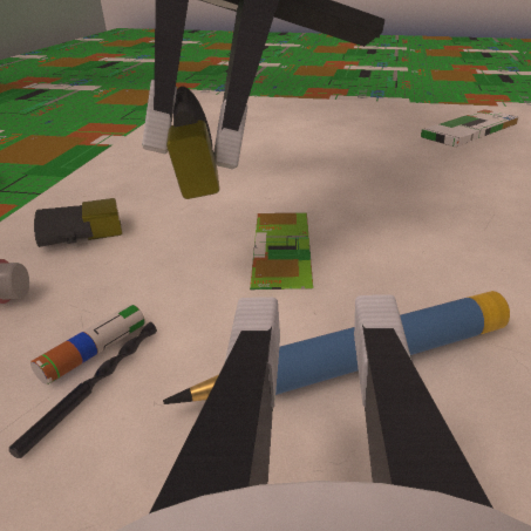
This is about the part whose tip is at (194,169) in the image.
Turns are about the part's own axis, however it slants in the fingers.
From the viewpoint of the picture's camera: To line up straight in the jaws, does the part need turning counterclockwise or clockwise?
Clockwise
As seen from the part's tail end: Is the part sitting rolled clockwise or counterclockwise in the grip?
Clockwise
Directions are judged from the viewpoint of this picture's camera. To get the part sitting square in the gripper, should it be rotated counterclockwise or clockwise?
Clockwise
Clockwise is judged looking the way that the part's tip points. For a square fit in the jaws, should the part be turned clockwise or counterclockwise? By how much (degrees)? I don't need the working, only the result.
Counterclockwise, 25°
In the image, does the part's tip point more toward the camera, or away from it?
Toward
